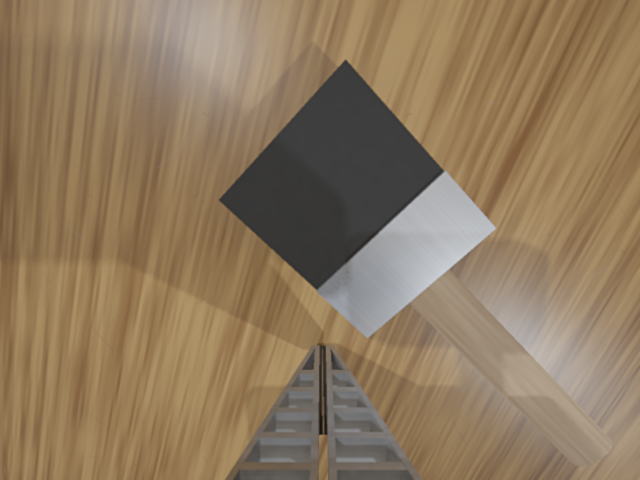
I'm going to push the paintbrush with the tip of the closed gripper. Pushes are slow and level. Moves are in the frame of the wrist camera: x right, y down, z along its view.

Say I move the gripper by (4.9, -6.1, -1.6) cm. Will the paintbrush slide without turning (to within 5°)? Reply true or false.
false
